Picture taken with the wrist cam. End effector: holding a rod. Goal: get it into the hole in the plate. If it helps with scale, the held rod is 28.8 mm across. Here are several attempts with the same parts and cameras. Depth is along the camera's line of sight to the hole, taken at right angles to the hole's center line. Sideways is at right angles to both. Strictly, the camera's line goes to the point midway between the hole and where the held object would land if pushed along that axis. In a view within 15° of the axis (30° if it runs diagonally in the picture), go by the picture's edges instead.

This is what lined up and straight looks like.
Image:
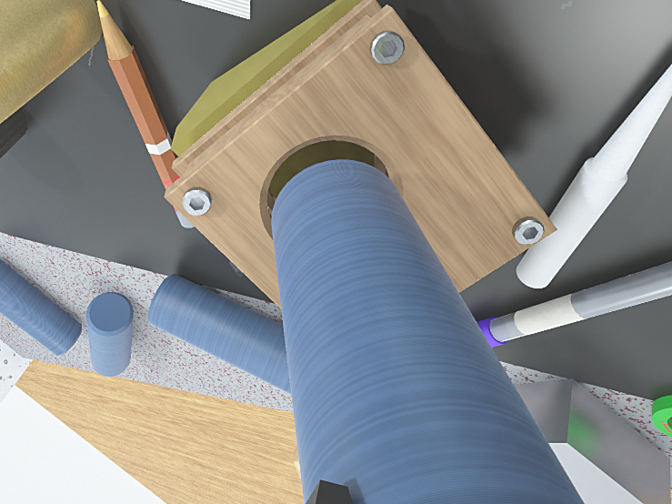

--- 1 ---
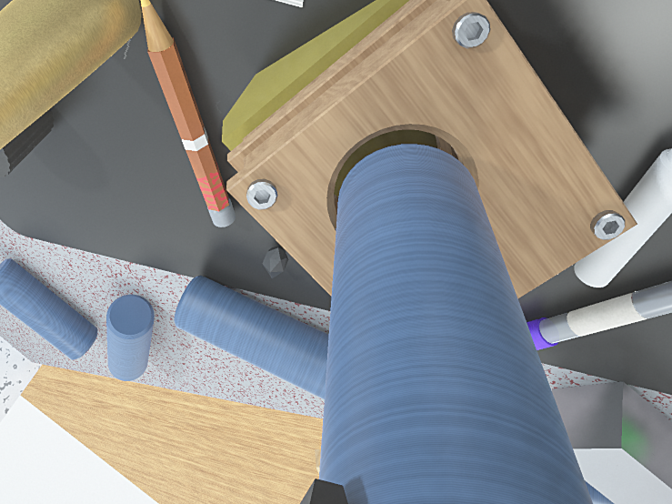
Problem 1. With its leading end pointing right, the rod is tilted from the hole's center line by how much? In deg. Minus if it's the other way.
+11.6
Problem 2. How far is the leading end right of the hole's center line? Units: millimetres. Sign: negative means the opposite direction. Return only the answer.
+0.1
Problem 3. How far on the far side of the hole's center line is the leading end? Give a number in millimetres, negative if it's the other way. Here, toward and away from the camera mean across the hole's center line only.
-0.1
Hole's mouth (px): (402, 195)
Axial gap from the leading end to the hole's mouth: 2.7 mm

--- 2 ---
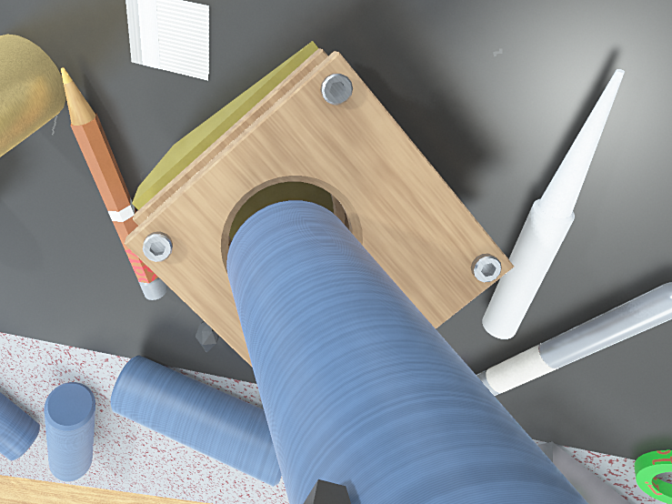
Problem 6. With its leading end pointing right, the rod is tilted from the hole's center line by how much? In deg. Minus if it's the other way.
-3.3
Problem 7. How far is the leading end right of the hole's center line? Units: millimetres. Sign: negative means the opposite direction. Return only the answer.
-1.9
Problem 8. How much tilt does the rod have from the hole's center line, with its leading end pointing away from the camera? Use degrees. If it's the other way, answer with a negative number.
-3.1
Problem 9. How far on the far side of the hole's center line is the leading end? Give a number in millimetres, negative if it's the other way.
+1.0
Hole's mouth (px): (292, 244)
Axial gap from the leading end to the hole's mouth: 3.6 mm

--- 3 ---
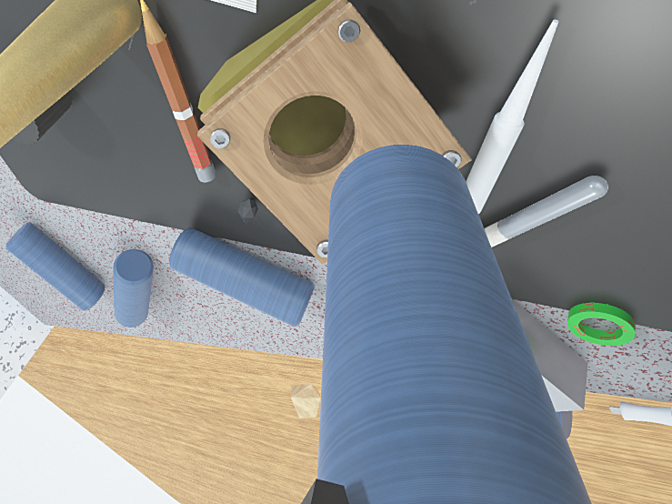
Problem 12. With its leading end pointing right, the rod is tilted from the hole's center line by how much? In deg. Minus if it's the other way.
+10.0
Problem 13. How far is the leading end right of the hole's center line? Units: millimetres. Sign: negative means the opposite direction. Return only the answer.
+13.6
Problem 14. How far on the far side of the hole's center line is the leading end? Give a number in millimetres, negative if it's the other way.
-6.7
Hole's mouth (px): (313, 139)
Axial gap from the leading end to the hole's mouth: 67.8 mm

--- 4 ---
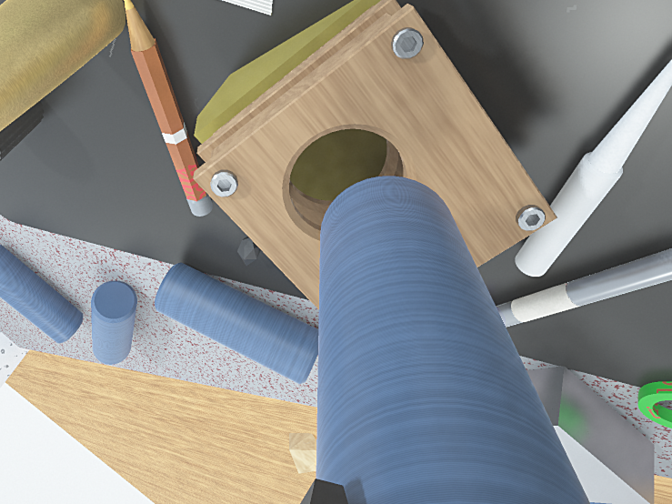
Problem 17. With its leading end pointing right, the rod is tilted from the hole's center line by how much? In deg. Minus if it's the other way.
+6.4
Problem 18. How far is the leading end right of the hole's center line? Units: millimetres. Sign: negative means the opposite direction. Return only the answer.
+3.3
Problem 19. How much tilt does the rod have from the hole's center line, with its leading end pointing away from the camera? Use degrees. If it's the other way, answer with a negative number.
+6.4
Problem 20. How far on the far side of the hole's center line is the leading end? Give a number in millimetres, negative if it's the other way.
+5.0
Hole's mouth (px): (349, 187)
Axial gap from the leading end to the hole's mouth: 17.1 mm

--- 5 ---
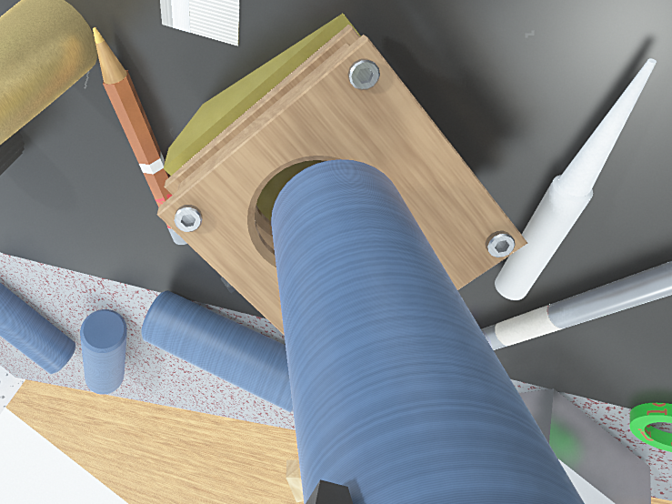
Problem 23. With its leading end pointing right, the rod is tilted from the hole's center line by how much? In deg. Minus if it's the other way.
+1.3
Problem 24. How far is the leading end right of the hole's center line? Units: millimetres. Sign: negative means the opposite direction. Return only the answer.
+4.8
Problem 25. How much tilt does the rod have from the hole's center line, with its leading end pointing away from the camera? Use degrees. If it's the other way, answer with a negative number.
-1.4
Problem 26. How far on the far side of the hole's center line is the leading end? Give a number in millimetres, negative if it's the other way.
-5.6
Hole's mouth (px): (314, 218)
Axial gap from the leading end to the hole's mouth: 12.0 mm

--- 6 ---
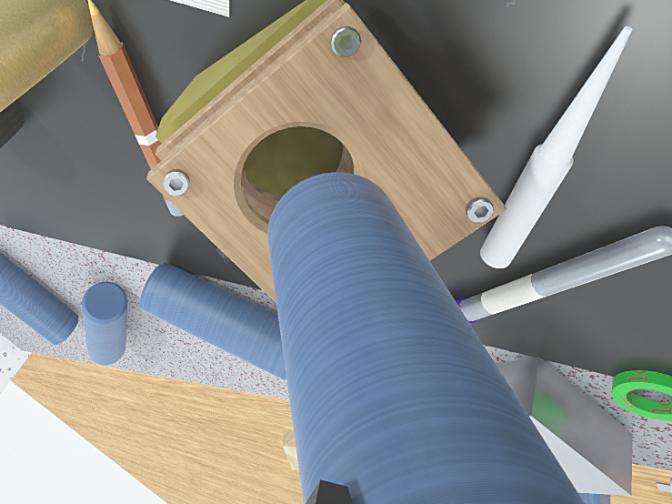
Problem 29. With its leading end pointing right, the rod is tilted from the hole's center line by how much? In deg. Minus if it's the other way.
-1.3
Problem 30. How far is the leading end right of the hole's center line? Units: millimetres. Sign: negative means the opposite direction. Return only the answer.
+4.5
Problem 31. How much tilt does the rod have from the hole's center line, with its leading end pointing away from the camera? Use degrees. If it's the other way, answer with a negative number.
+2.2
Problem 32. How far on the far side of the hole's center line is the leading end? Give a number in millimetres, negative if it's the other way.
+3.3
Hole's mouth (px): (299, 183)
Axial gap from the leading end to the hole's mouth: 19.4 mm

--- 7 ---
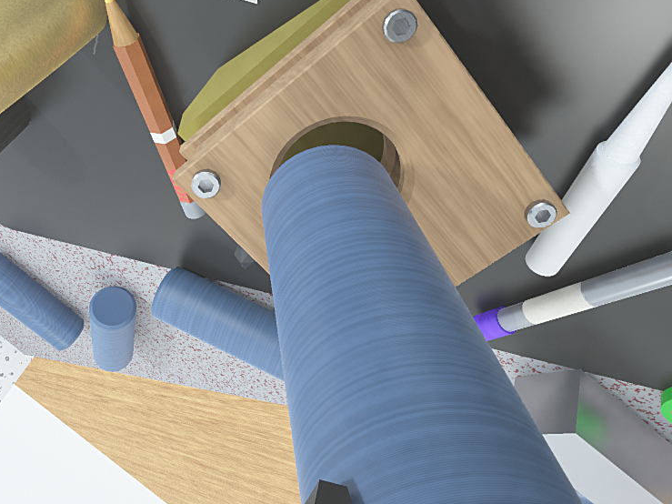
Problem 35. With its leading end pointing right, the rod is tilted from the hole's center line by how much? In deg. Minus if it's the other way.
-0.5
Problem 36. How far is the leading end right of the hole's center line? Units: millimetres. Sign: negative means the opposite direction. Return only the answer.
-4.4
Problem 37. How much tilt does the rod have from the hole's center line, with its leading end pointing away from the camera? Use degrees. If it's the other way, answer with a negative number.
-3.2
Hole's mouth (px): (341, 185)
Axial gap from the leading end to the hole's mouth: 6.7 mm
